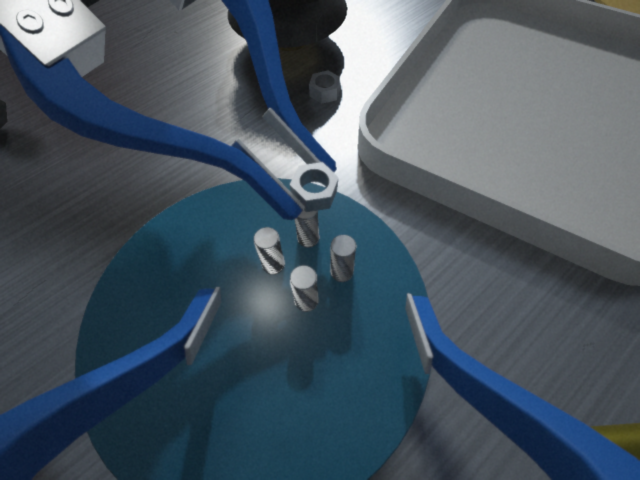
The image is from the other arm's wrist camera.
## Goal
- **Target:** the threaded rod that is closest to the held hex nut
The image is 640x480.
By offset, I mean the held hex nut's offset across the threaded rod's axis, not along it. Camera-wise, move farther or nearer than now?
Nearer
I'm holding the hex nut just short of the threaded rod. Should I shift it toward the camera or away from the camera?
I should shift it toward the camera.
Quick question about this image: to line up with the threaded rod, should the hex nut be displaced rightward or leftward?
It should be displaced leftward.
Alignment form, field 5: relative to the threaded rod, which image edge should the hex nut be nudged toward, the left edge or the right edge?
Left edge
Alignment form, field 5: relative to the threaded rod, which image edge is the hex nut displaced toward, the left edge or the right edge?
Right edge
